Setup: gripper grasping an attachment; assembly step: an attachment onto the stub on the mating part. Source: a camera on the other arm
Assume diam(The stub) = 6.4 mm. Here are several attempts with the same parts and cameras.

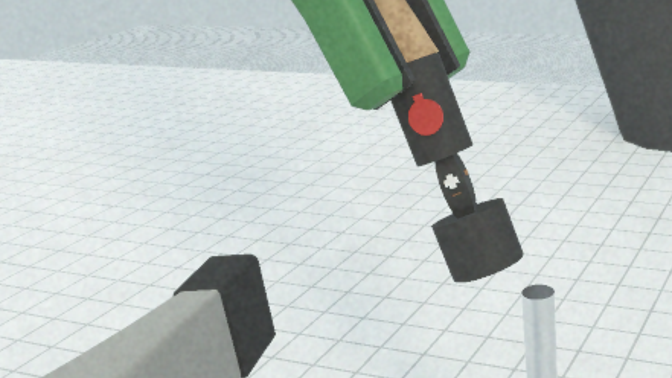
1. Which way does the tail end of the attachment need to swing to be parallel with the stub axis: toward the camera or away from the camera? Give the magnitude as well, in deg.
Toward, 13.6°
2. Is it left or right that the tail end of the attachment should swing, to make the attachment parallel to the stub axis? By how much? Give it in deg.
Right, 16.7°
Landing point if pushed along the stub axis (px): x=490, y=280

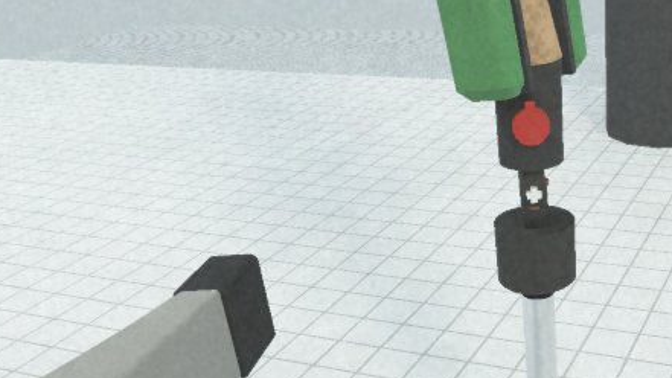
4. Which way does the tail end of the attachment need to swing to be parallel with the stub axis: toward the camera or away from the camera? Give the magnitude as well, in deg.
0.0°
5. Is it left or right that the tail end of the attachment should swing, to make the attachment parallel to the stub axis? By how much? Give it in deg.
0.0°
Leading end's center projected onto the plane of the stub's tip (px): x=537, y=291

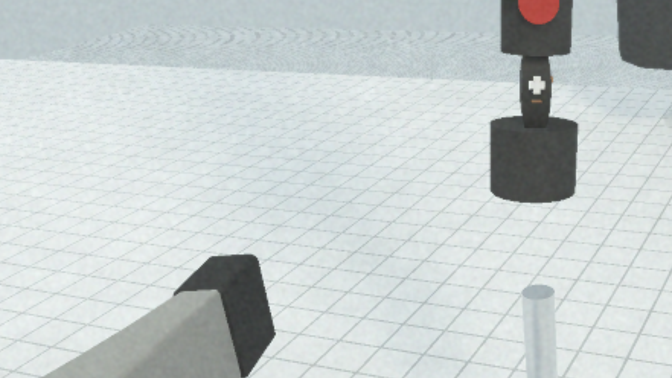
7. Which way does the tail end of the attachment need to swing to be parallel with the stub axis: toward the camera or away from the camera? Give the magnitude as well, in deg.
Toward, 5.9°
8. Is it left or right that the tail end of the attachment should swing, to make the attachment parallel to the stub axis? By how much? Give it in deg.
Left, 4.0°
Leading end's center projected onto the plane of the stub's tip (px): x=538, y=302

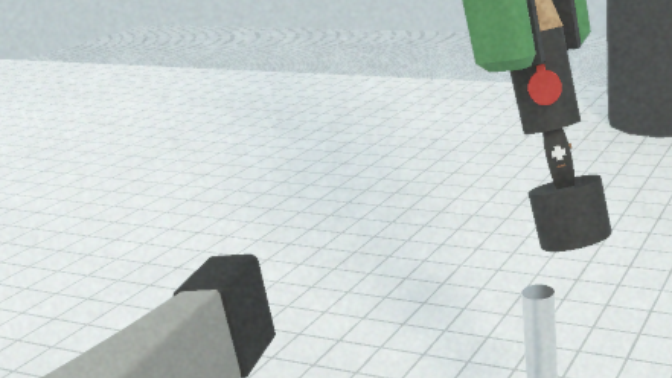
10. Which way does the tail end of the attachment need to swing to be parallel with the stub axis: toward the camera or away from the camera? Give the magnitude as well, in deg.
Toward, 11.3°
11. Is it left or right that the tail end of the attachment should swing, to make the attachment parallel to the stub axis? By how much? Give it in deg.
Right, 10.3°
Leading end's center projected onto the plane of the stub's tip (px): x=576, y=258

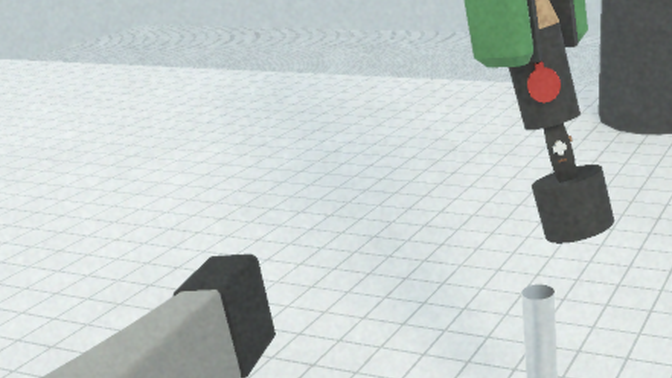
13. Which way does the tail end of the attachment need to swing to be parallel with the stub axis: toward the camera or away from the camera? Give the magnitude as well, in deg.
Toward, 7.2°
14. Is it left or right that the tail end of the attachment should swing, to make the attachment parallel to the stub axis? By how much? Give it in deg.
Right, 12.5°
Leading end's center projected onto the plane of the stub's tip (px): x=580, y=248

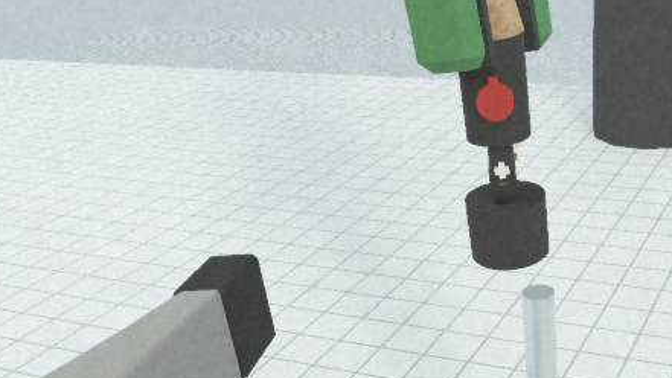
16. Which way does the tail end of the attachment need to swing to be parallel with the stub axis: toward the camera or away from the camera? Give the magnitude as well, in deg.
Away, 1.8°
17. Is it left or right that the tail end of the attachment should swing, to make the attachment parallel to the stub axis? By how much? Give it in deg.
Right, 1.7°
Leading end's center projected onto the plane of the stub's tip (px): x=513, y=285

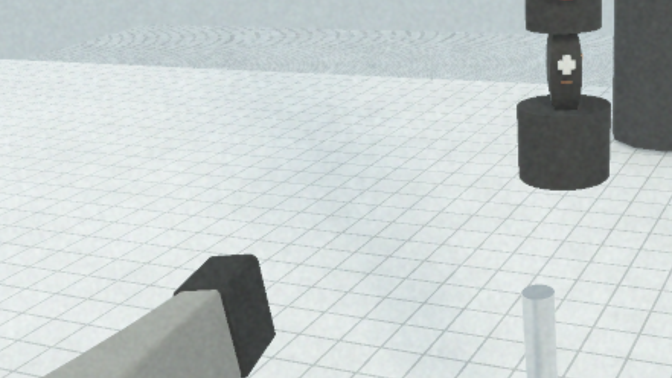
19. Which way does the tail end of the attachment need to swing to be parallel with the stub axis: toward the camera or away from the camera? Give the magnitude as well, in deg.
Toward, 2.2°
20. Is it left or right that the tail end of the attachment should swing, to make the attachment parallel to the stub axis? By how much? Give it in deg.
Left, 1.4°
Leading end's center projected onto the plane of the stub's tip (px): x=568, y=318

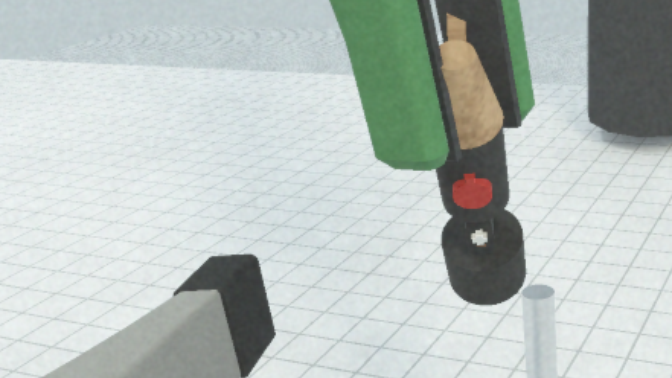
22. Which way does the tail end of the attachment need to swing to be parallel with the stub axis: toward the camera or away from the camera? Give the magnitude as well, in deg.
Away, 28.8°
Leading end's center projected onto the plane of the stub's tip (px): x=489, y=290
